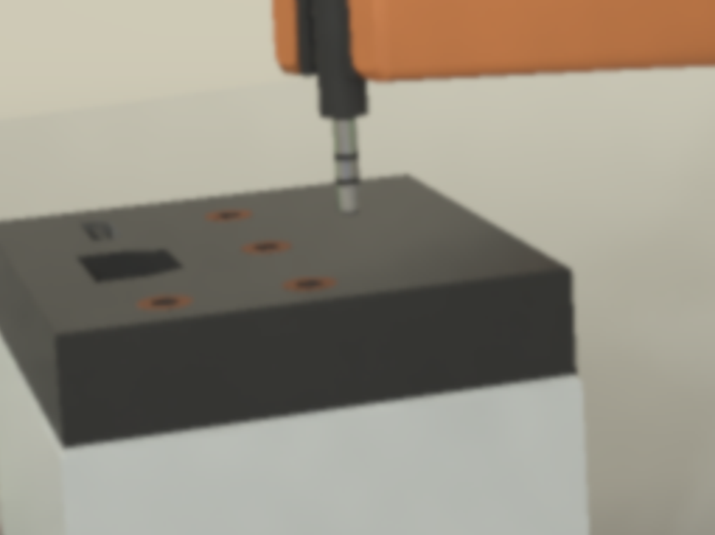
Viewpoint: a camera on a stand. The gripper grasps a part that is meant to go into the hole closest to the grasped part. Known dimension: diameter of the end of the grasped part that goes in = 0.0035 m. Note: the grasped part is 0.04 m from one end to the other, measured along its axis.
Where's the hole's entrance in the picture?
(309, 283)
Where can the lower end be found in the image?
(349, 212)
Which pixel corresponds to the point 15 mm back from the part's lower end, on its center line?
(343, 107)
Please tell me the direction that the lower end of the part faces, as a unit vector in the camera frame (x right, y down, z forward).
[0.05, 0.99, 0.11]
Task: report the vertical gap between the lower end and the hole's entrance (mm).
9.1
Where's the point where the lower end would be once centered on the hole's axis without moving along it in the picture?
(305, 220)
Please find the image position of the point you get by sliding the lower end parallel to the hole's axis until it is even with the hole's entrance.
(353, 274)
